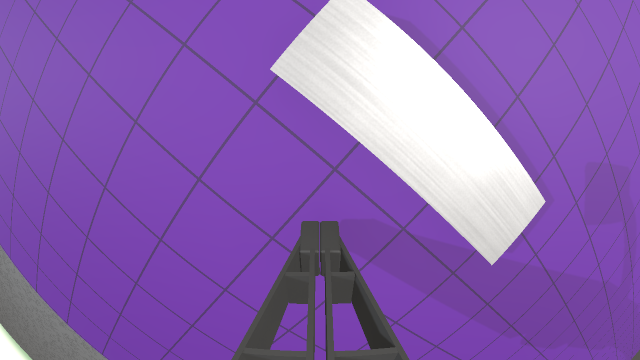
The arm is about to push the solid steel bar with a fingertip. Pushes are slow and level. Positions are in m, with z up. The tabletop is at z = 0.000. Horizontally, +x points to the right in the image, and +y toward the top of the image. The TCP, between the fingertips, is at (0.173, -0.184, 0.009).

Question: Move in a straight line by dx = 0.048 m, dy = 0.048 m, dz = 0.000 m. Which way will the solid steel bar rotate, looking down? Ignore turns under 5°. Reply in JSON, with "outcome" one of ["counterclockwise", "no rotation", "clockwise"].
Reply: {"outcome": "clockwise"}
